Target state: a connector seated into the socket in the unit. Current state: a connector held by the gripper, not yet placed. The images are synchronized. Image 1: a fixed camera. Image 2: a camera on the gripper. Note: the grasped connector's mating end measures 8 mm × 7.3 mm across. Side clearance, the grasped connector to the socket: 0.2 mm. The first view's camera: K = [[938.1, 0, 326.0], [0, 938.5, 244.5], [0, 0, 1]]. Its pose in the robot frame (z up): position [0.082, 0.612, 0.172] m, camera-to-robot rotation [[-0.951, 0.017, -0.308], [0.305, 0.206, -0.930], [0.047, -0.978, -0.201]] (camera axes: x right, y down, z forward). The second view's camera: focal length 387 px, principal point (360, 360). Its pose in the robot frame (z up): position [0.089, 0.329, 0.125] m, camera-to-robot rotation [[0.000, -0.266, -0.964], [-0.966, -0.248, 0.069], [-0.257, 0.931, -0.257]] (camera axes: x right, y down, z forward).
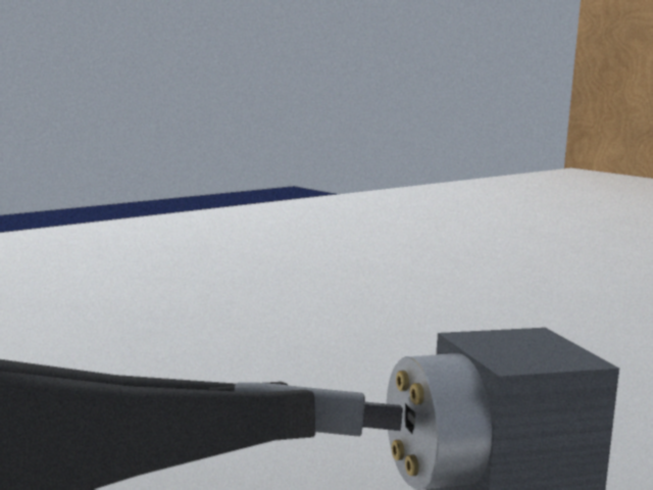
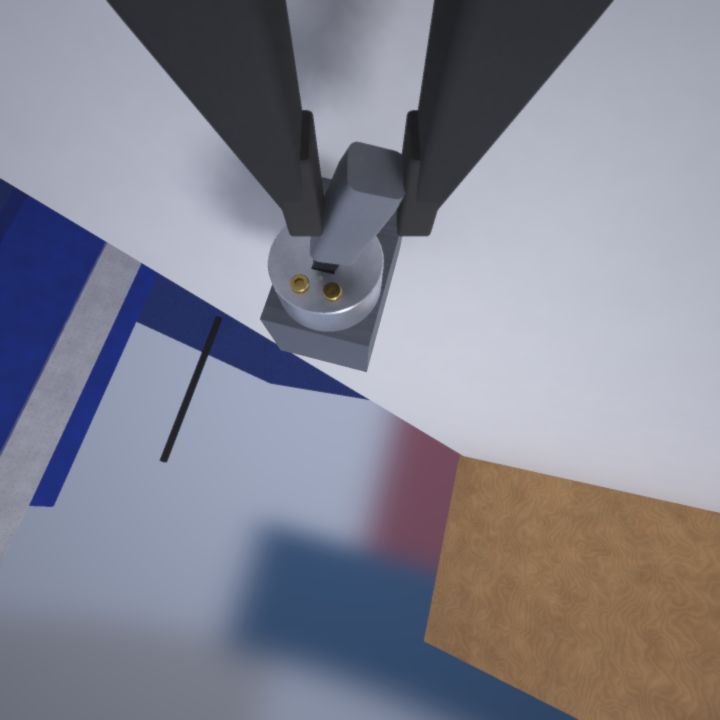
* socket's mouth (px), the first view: (409, 419)
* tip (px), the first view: (401, 418)
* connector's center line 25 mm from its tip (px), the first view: (321, 410)
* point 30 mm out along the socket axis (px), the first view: (318, 426)
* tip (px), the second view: (324, 259)
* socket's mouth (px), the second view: (325, 262)
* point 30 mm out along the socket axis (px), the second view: (316, 206)
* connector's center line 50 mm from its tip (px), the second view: (374, 176)
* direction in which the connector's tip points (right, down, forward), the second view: [-0.31, 0.13, 0.94]
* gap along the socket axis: 2.9 mm
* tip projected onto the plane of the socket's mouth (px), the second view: (325, 263)
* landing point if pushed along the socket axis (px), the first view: (409, 417)
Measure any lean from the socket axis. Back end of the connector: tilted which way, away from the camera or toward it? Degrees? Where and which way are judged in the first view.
Away from the camera, 17°
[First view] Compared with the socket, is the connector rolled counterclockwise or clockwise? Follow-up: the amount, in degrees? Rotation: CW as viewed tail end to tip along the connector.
counterclockwise, 15°
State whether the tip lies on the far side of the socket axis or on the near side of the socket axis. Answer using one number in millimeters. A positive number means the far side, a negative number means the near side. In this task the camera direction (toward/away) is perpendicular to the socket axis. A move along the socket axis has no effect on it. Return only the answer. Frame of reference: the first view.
-0.2
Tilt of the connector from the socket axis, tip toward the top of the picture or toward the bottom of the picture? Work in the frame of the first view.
down
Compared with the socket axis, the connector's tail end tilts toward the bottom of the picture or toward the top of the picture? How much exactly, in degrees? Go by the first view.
up, 10°
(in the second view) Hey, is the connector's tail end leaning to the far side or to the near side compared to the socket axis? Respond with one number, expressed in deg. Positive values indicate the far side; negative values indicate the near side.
-11
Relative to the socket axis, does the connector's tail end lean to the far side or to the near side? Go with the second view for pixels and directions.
near side
